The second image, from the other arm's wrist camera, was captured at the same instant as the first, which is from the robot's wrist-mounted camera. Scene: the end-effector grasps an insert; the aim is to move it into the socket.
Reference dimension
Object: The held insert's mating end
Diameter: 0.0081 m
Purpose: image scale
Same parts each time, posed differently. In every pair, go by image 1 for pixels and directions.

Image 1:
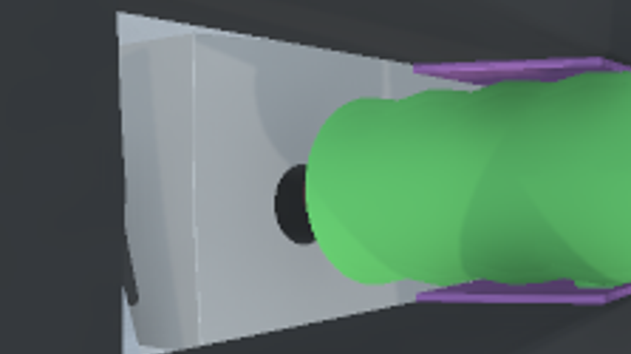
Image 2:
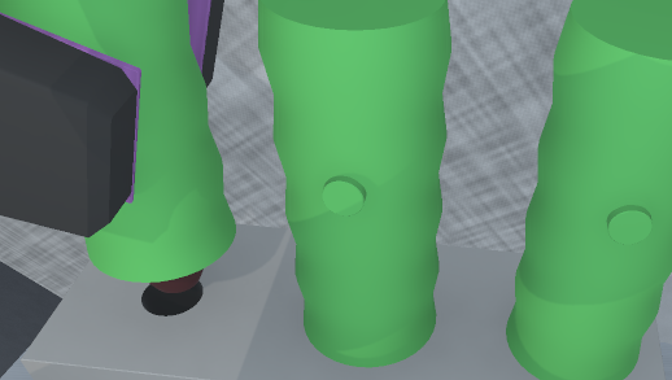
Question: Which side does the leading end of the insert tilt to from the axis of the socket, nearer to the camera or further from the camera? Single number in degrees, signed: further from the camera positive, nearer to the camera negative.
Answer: 0

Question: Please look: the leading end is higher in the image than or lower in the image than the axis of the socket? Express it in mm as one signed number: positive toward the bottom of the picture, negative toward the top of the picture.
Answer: -1.1

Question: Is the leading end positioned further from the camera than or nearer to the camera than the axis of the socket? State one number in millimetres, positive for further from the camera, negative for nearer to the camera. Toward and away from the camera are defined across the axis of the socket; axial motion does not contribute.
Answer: 0.9

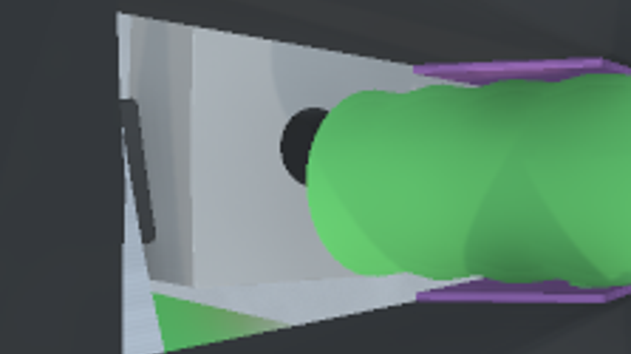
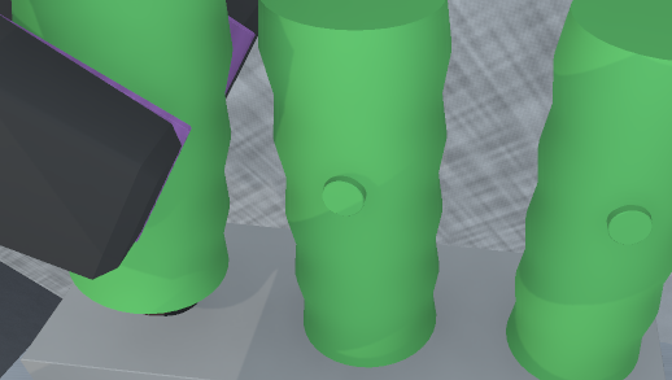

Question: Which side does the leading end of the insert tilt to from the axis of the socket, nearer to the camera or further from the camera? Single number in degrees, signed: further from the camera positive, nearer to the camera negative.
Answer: -12

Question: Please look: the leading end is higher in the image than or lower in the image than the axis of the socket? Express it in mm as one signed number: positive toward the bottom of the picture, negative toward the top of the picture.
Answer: 3.9

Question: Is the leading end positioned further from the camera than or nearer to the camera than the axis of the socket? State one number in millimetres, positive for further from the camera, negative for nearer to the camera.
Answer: -0.1

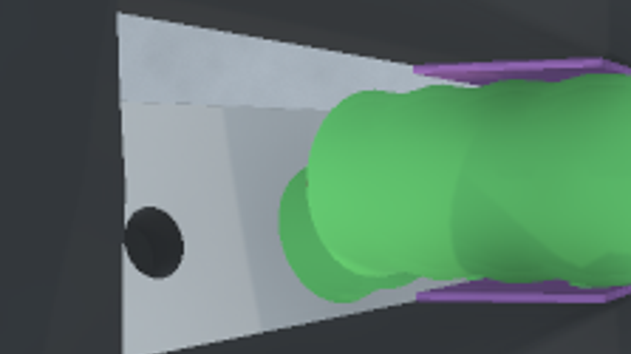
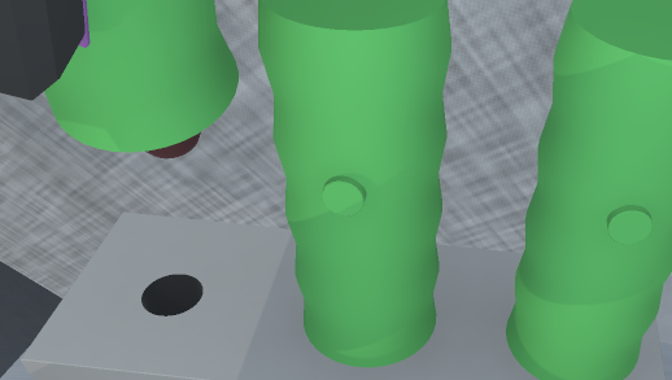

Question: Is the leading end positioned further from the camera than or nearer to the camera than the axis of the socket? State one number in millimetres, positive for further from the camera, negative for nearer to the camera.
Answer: 6.5

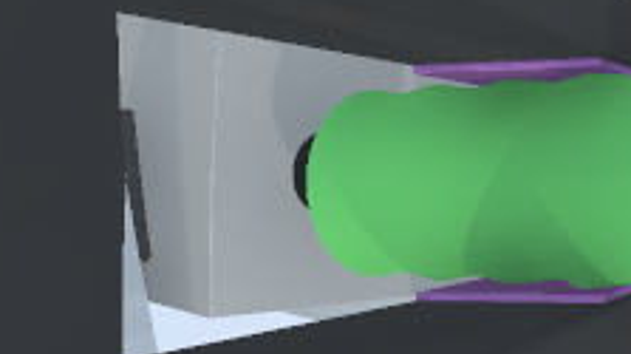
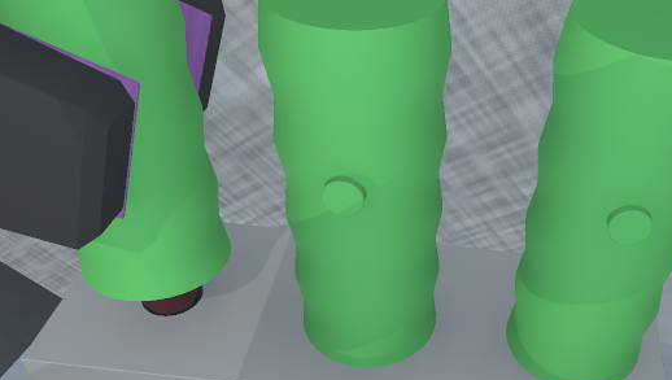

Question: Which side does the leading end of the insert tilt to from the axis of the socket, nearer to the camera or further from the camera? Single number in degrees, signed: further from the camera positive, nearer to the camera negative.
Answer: 1

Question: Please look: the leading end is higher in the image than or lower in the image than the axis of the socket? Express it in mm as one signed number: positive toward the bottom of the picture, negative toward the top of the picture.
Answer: 1.2

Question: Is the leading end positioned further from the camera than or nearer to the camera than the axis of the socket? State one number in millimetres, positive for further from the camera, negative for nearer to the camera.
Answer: 0.6
